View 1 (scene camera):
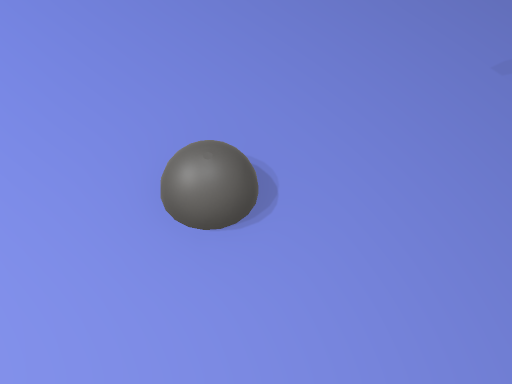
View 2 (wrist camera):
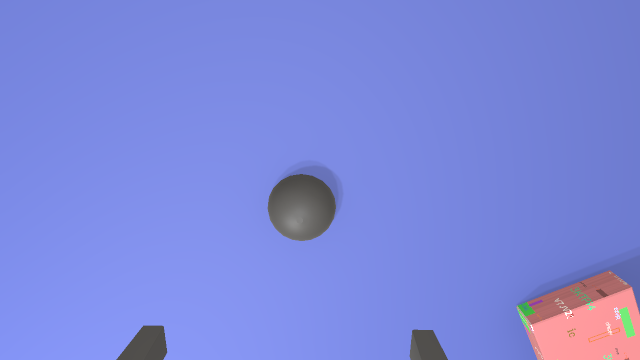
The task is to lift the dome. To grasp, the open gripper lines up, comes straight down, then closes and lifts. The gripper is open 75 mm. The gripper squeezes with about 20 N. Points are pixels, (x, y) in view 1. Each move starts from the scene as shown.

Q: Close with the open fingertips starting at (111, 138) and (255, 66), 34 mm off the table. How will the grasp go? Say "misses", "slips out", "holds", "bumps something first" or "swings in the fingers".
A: misses

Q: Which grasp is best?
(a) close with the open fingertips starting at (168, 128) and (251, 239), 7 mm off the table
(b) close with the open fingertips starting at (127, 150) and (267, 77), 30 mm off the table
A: (a)
